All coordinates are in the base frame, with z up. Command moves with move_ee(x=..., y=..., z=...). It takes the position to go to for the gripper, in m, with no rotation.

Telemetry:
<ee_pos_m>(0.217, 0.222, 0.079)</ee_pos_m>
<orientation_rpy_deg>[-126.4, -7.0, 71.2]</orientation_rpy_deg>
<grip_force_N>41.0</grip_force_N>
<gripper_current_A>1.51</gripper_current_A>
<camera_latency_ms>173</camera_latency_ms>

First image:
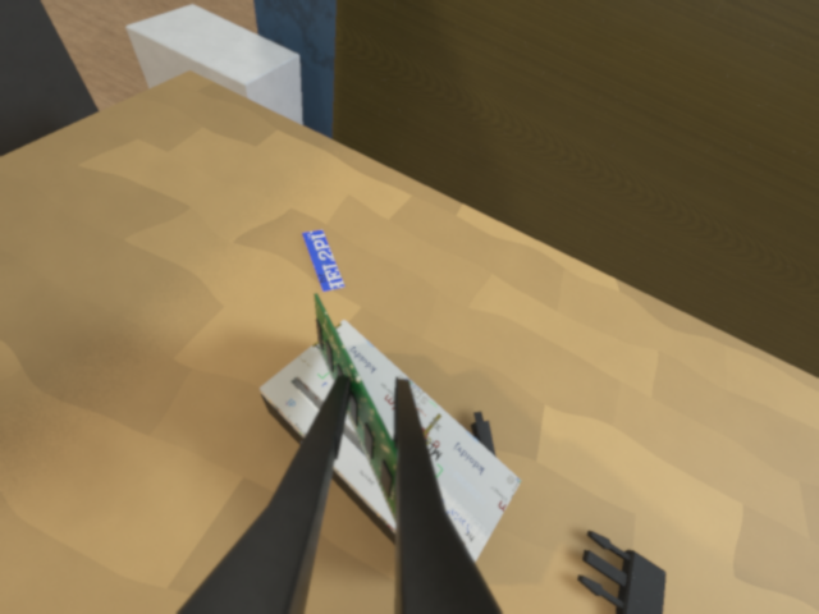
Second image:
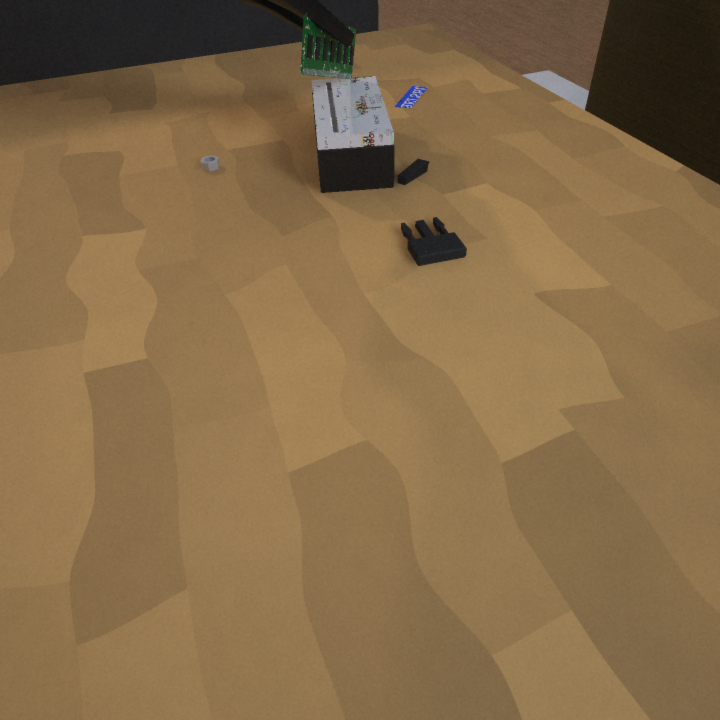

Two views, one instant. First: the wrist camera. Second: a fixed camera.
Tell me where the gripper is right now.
(0.217, 0.222, 0.079)
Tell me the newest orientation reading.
[-126.4, -7.0, 71.2]
